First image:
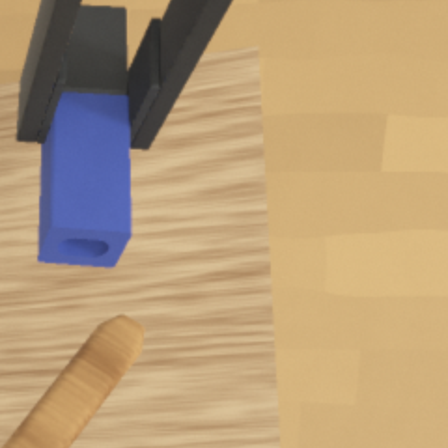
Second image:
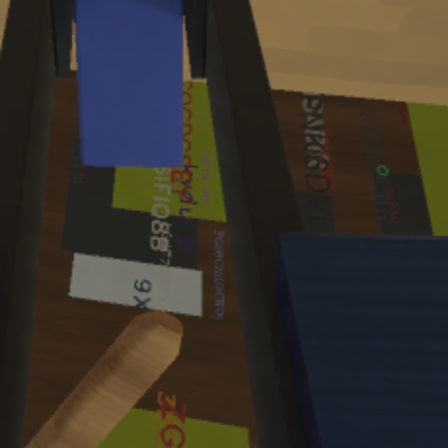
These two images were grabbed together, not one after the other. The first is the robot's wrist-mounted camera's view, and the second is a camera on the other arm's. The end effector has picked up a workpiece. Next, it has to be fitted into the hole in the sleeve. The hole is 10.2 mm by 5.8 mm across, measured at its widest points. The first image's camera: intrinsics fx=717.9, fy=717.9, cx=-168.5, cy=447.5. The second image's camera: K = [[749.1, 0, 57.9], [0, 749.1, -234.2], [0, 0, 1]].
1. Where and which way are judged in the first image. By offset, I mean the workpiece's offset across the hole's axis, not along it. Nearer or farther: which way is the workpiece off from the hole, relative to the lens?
Nearer
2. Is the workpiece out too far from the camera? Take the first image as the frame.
No
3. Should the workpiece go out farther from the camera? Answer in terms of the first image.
Yes
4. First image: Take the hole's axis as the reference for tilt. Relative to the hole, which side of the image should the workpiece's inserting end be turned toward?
Left
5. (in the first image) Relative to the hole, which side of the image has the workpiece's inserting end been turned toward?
Right
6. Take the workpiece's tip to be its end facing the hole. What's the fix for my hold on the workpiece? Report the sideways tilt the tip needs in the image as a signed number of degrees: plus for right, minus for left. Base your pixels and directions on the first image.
-30°
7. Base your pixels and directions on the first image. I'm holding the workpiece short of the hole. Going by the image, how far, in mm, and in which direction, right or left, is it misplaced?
8.5 mm, right
